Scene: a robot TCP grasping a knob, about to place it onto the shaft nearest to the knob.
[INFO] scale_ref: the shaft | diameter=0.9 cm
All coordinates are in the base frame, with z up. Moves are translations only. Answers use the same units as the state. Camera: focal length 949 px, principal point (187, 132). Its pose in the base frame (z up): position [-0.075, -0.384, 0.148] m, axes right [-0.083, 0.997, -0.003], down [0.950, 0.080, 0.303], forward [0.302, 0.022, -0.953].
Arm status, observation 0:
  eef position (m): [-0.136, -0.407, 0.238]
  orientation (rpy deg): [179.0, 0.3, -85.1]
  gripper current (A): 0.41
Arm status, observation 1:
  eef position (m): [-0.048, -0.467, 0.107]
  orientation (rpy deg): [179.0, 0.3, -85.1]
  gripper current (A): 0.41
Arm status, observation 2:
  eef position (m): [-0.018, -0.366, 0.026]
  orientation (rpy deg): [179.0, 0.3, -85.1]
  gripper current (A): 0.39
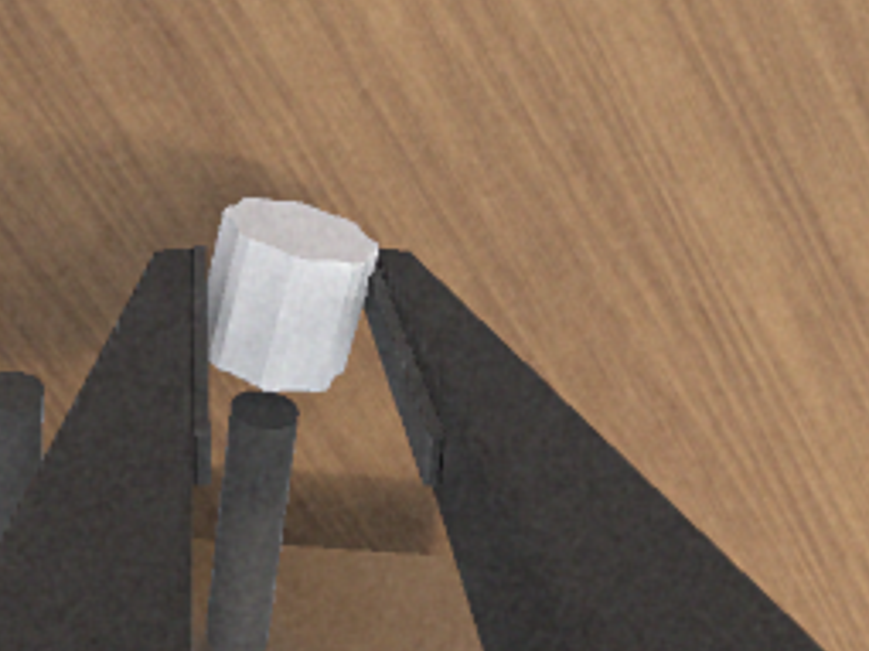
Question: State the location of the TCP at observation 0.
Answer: [-0.136, -0.407, 0.238]

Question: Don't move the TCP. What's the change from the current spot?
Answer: [0.000, 0.000, 0.000]
